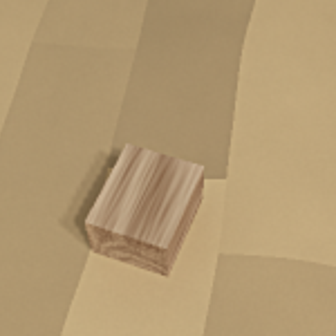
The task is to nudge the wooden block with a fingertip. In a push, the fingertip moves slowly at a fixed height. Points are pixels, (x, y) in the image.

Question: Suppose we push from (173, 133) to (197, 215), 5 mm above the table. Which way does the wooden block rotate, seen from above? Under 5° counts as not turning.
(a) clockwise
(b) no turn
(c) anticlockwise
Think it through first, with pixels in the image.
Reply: In the image, it goes mostly down.
The center of mass is at (147, 209). Projected to the push's height, it's at (147, 214).
The push's line passes right of the center of mass.
Pushing down, right of the center of mass, turns it clockwise.
Answer: a
